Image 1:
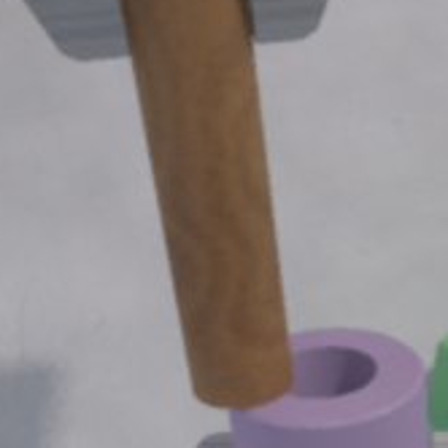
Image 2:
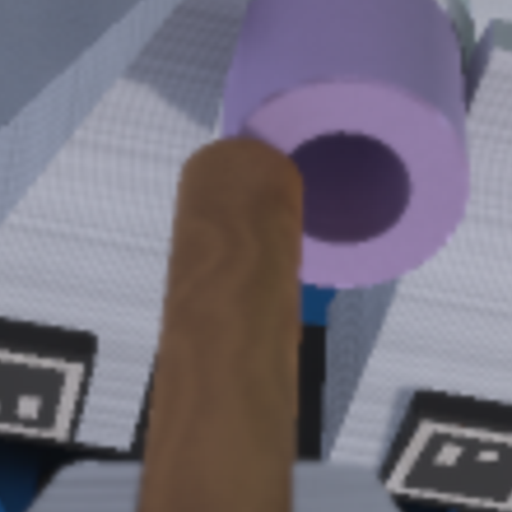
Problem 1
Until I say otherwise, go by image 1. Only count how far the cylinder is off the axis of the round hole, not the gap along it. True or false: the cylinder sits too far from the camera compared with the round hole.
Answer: False

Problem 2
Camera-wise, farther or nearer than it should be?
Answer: Nearer

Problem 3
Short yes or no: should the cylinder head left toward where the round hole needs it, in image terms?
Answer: No

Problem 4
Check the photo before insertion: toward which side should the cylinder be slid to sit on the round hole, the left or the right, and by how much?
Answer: The right, 8.2 mm
